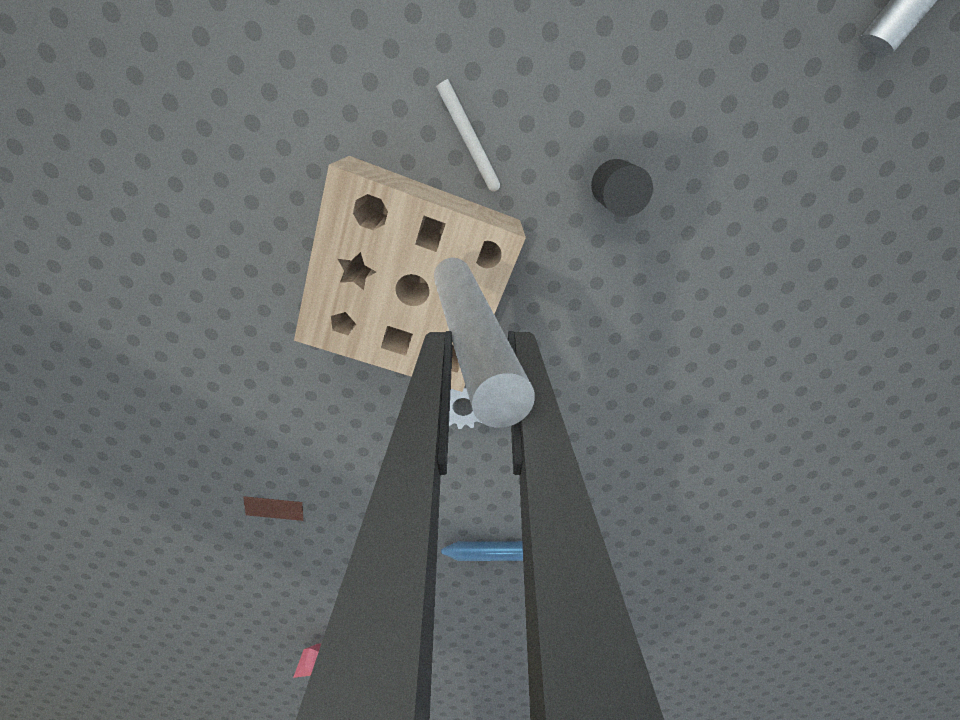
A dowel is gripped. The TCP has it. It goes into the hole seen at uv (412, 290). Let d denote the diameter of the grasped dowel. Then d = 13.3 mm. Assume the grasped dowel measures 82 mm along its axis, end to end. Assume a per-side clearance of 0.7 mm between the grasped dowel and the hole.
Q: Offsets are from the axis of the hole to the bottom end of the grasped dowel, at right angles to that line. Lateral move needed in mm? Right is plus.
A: -13.5 mm
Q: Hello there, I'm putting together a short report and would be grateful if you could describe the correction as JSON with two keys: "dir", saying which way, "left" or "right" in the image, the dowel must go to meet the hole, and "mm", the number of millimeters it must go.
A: {"dir": "left", "mm": 13.5}
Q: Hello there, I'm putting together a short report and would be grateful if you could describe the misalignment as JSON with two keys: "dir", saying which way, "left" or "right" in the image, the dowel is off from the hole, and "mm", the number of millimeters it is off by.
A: {"dir": "right", "mm": 13.5}
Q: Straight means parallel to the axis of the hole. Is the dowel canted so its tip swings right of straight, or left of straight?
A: Left
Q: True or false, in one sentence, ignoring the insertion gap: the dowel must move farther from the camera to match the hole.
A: True, it must move farther from the camera.
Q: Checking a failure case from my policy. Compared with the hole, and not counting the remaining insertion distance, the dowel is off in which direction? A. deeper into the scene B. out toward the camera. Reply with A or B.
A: B
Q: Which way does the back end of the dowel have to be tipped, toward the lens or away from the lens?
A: Away from the lens
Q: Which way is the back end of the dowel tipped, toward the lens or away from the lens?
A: Toward the lens
